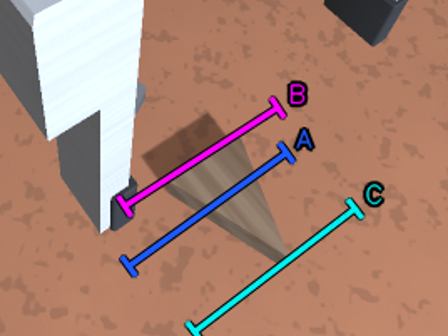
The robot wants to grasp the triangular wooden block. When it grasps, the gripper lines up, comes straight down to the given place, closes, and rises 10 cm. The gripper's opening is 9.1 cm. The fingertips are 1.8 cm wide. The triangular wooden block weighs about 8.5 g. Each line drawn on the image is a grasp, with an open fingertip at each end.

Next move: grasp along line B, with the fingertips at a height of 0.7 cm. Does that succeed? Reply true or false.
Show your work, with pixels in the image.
Open fingertips: [124, 206] and [277, 107]
Way in: clear.
The fingers overlap it by 0.6 cm from their tips.
Width at the pads: 4.0 cm
Once gripped, the pads press on it head-on.
Weight: about 8.5 g
Center of mass: [229, 194], 1.6 cm horizontally from the middle of where it's gripped
The pads can hold that.
Answer: true
